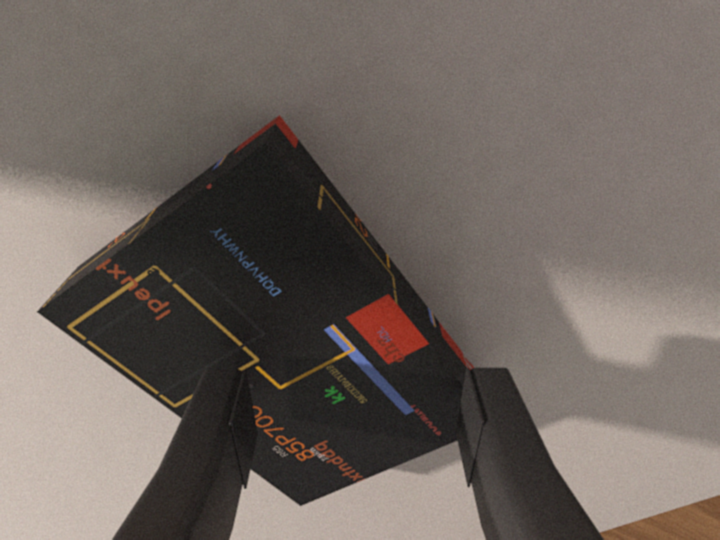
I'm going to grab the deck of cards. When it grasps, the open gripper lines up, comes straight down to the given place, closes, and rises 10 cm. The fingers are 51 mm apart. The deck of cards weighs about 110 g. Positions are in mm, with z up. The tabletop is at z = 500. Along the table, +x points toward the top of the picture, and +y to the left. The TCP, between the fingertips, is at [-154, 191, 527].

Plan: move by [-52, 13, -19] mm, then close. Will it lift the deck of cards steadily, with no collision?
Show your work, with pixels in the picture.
Open fingertips: [243, 466] and [394, 465]
Their height above the table: 9 mm
Way in: clear.
The fingers overlap it by 11 mm from their tips.
They meet a corner or a slope.
That's too steep for friction to hold.
Answer: No

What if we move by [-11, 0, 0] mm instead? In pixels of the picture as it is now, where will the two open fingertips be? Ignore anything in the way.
[257, 431] and [455, 430]
